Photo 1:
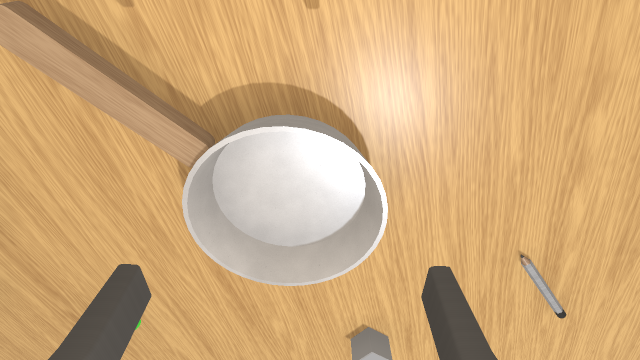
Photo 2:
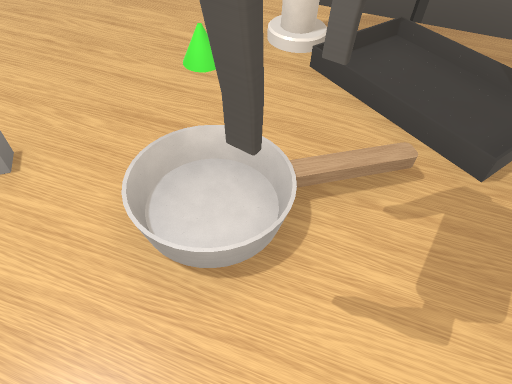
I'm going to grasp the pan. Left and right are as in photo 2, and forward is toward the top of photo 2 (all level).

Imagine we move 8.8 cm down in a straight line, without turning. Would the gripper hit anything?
No.
